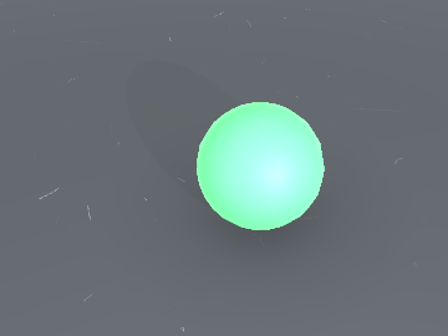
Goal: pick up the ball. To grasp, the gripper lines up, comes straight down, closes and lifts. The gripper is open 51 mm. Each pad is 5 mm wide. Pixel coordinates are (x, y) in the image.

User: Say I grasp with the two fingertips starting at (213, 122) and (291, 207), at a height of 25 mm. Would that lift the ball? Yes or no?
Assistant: Yes
